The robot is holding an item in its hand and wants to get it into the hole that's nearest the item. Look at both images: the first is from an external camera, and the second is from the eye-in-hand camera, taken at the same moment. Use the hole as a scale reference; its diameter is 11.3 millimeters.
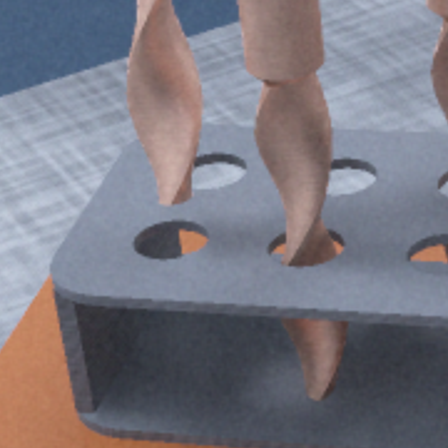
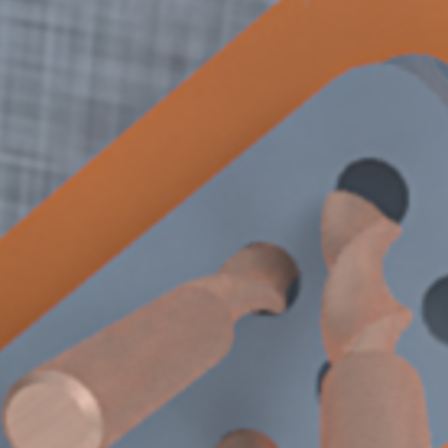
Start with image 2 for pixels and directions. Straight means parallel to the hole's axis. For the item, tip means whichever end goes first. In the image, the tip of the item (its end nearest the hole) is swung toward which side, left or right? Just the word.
left
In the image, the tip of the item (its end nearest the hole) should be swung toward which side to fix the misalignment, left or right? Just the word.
right
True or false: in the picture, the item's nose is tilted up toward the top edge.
True
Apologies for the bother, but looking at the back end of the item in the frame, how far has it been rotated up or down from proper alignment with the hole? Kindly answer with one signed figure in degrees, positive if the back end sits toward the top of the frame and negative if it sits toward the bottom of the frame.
-11°
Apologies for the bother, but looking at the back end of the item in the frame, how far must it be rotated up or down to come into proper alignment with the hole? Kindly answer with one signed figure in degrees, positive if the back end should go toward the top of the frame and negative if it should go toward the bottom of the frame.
+11°
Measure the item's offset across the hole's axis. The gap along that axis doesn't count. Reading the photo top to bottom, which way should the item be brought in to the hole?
Toward the top
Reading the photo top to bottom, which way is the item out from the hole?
Toward the bottom
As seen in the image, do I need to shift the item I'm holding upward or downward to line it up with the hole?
upward
